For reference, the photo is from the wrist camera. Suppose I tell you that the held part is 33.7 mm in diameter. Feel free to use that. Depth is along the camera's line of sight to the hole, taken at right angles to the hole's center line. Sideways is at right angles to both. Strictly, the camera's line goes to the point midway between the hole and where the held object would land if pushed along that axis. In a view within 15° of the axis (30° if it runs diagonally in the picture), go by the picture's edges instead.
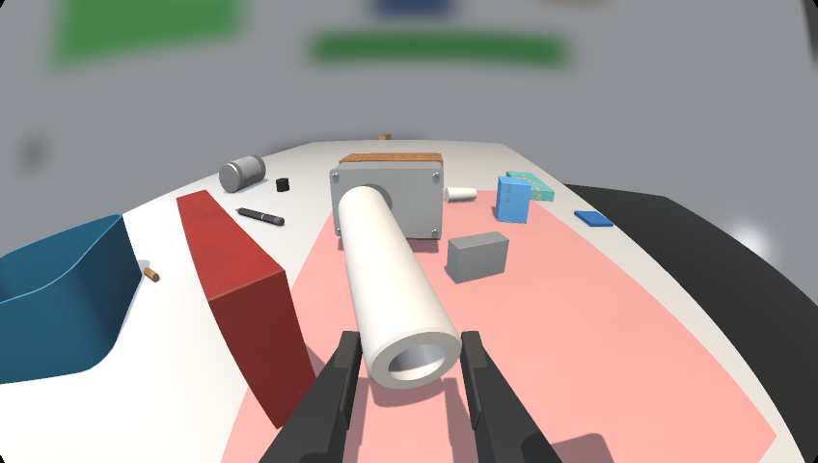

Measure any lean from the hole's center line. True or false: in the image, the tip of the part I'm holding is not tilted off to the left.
False
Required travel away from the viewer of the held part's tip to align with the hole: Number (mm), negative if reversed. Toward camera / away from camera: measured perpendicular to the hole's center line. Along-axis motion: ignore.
4.9
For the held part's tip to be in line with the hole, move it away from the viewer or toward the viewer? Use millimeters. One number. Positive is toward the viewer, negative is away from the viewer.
-4.9
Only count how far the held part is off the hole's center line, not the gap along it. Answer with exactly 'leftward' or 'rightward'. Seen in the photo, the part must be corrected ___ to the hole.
rightward
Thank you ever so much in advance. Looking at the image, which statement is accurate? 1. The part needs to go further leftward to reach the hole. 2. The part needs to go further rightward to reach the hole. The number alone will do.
2
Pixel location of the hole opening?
(371, 204)
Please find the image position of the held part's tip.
(362, 209)
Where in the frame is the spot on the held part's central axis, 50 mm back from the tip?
(374, 245)
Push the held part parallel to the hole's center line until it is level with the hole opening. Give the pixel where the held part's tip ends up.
(369, 196)
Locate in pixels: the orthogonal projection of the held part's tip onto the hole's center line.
(363, 217)
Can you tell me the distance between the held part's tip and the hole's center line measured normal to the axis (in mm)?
6.2 mm
